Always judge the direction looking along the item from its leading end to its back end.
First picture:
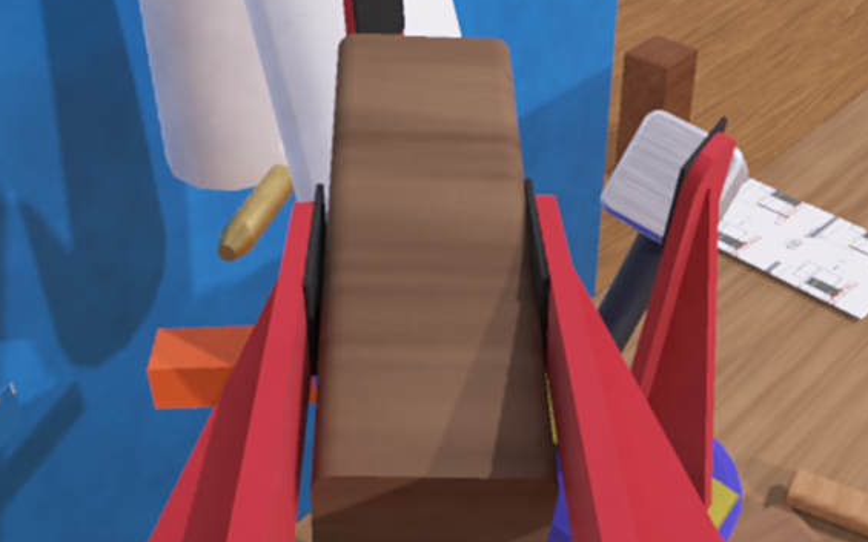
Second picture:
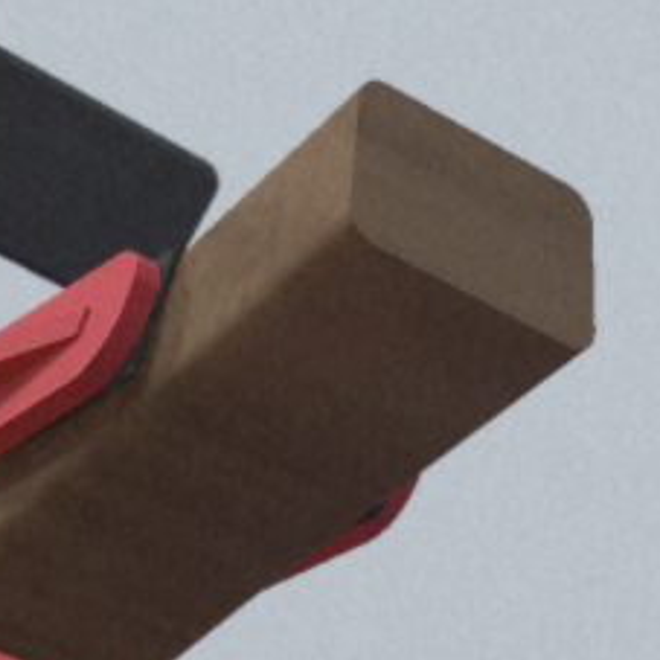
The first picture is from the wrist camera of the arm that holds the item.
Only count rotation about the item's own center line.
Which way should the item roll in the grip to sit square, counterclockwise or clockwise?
clockwise
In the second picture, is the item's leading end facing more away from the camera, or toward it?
toward
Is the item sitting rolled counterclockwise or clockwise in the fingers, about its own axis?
counterclockwise
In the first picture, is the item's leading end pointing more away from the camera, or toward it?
away
